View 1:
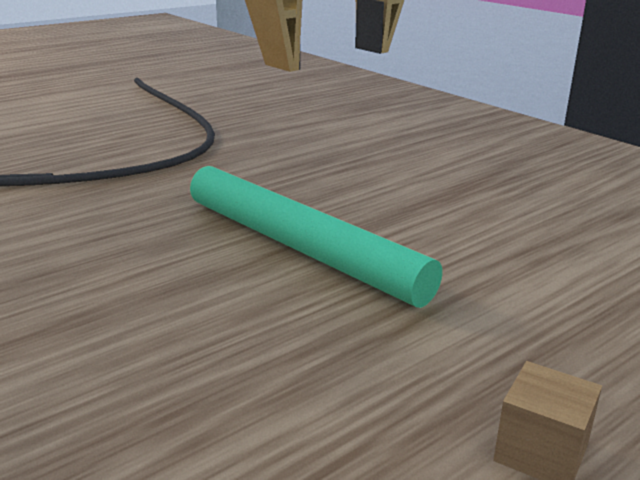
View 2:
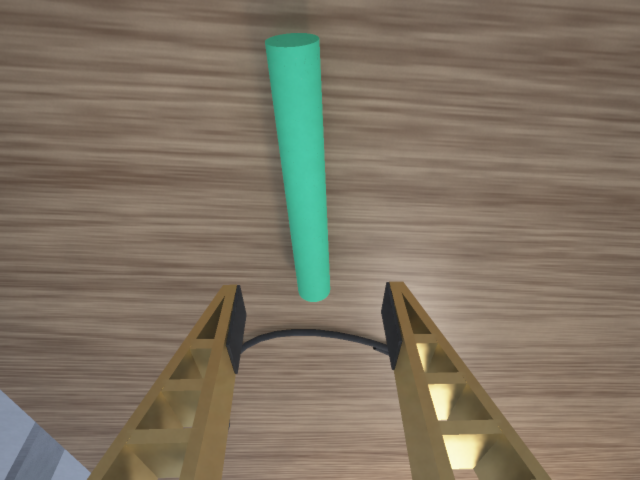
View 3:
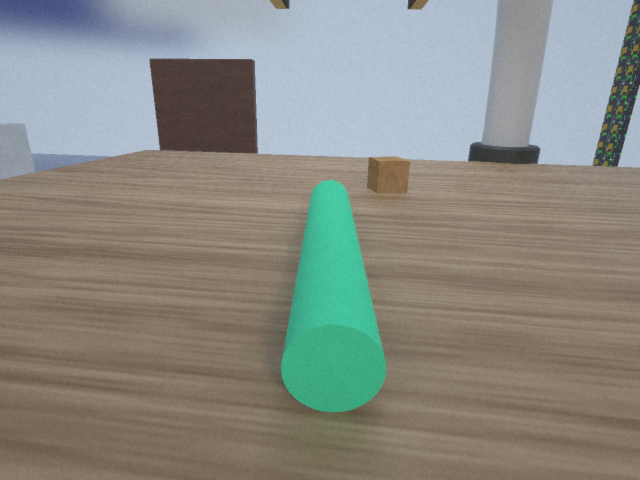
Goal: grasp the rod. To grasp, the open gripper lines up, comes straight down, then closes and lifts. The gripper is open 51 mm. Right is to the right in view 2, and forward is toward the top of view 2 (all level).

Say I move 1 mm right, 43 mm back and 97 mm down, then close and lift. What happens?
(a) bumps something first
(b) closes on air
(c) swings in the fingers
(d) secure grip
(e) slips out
d
